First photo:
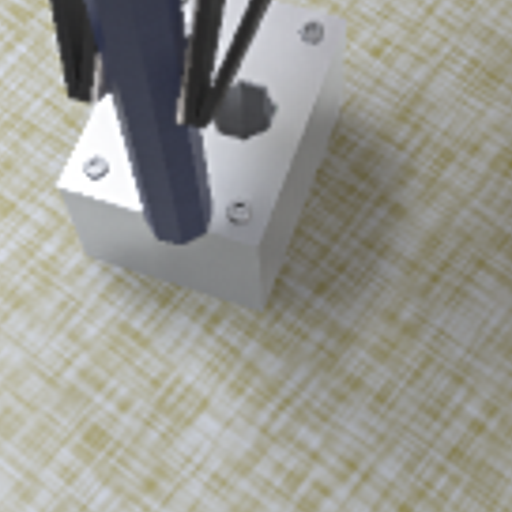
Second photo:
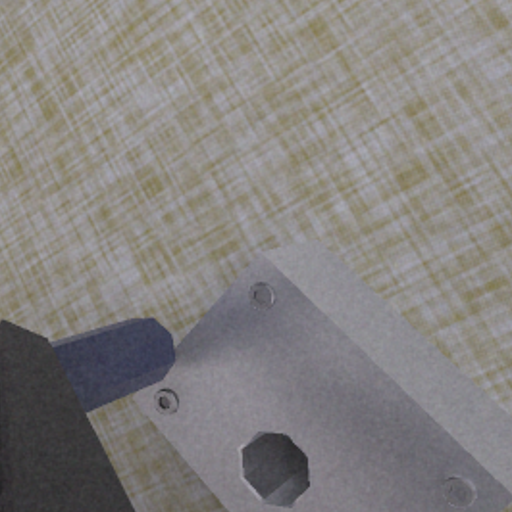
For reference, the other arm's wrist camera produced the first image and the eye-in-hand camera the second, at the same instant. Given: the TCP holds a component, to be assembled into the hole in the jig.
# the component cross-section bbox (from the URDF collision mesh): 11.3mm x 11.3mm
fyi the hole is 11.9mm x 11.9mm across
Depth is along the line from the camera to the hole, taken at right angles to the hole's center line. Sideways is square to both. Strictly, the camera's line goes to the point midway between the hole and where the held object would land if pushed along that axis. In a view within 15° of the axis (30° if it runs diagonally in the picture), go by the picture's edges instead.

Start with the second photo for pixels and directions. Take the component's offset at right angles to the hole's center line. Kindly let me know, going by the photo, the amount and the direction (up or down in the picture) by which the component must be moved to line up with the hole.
Down, 27.7 mm
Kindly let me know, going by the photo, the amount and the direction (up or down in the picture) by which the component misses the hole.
Up, 27.7 mm
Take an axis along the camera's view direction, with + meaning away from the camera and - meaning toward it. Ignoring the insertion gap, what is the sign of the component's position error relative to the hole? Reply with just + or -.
+
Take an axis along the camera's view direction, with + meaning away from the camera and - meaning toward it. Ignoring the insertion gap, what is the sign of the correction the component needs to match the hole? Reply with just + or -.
-
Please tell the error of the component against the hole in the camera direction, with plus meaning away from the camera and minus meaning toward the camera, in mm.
+6.8 mm
